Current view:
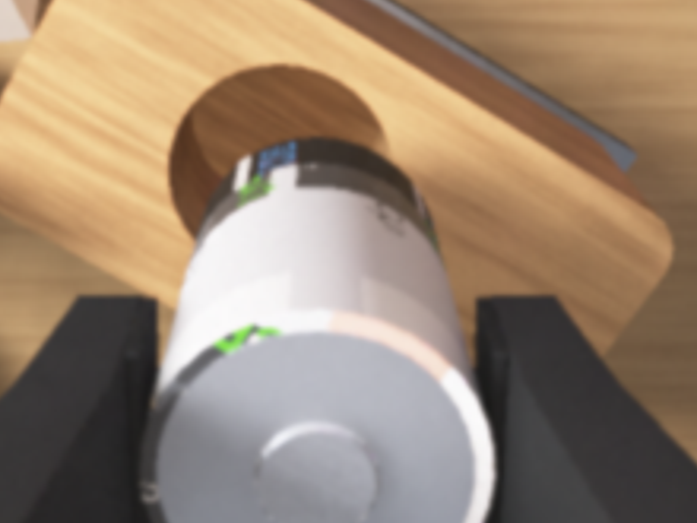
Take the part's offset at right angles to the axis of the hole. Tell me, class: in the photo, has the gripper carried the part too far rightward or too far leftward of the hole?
It has carried it too far rightward.
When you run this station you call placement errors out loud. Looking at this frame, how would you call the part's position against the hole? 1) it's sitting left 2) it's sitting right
2
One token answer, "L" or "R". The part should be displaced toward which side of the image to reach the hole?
L
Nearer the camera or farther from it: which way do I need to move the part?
Nearer the camera.
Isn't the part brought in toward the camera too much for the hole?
No
